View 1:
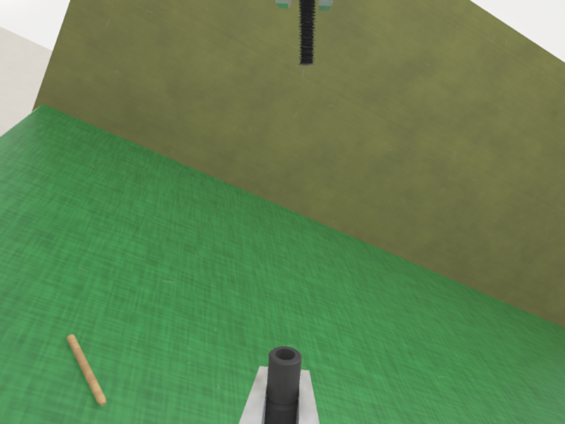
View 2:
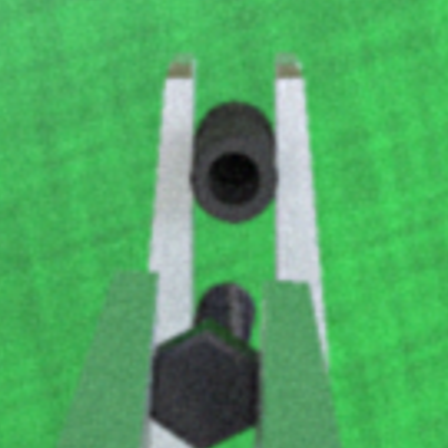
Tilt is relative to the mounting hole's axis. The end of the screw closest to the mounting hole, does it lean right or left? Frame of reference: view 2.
It leans right.
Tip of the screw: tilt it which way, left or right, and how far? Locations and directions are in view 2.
4.0° to the left
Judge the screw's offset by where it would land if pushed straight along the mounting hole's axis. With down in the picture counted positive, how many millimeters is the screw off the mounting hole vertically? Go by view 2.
-4.0 mm
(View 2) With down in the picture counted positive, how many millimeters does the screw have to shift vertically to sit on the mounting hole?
4.0 mm
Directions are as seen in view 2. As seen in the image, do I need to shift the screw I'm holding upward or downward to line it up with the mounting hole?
downward
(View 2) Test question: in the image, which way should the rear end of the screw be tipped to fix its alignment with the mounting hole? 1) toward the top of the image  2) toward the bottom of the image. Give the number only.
1
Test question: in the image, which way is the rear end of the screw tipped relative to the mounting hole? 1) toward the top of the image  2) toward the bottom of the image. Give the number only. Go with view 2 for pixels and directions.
2
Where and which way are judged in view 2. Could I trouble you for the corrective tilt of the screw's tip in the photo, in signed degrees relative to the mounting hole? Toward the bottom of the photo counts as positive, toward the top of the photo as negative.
+1.6°
